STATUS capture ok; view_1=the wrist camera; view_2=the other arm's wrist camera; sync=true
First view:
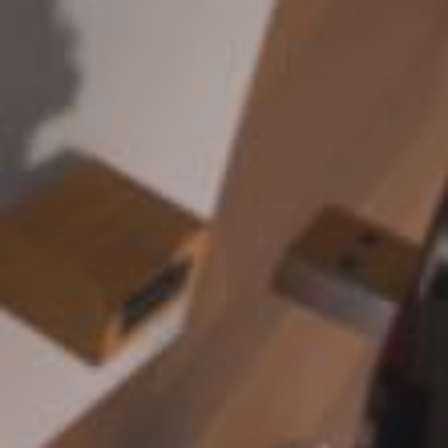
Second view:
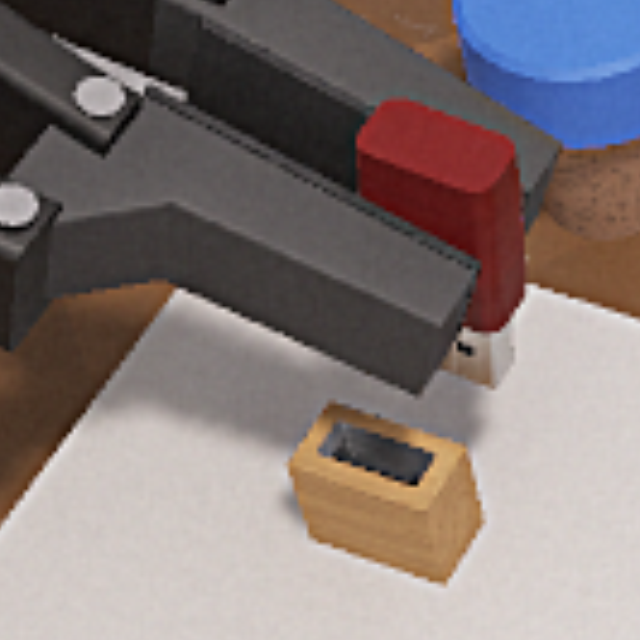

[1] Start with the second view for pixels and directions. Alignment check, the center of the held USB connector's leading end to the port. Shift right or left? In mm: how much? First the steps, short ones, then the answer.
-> Tip at (455, 357), port at (376, 453)
Gap along the axis ≈ 10.1 mm
Pushed straight in, it lands at (468, 412)
Its miss has a component of 99.5 px right
Scale that way ≈ 9.35 px/mm
Offset = 99.5 / 9.35 = 10.6 mm
=> left, 10.6 mm
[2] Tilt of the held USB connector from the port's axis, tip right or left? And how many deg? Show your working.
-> Tip at (455, 357)
30 mm back along its center line: (439, 178)
If it were straight, that would be at (412, 175)
The difference has a component of 24.9 px right
At about 10.21 px/mm, that's 24.9 / 10.21 = 2.4 mm
Its rear end leans asin(2.4 / 30) = 5° that way, so its tip points left
=> left, 5 degrees
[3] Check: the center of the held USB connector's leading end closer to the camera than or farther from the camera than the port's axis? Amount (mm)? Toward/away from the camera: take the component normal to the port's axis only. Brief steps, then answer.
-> The second view: tip at (455, 357), port at (376, 453)
The first view: tip at (299, 245), port at (156, 295)
Let g be the gap along the axis, d the offset away from the second view's camera, and s the offset to the right in the second view
s ≈ 10.6 mm
In the second view it looks 7.8 mm out along the axis: 0.61 g + 0.8 d - 0.02 s = 7.8
In the first view it looks 9.3 mm out along the axis: 0.94 g - 0.35 d + 0.07 s = 9.3
Solving: g = 10.0 mm, d = 2.4 mm
=> farther, 2.4 mm
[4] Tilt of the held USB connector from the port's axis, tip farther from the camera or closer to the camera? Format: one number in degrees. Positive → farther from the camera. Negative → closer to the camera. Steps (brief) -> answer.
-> Tip at (455, 357)
30 mm back along its center line: (439, 178)
If it were straight, that would be at (412, 175)
The difference has a component of 7.8 px closer to the camera
At about 7.46 px/mm, that's 7.8 / 7.46 = 1.0 mm
Its rear end leans asin(1.0 / 30) = 2° that way, so its tip points farther from the camera
=> 2
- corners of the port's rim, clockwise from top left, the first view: (125, 302), (196, 250), (185, 289), (115, 343)
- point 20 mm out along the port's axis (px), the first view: (331, 397)
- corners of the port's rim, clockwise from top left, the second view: (337, 419), (438, 453), (416, 487), (314, 453)
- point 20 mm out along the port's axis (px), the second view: (345, 341)
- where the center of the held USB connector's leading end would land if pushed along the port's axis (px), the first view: (212, 196)
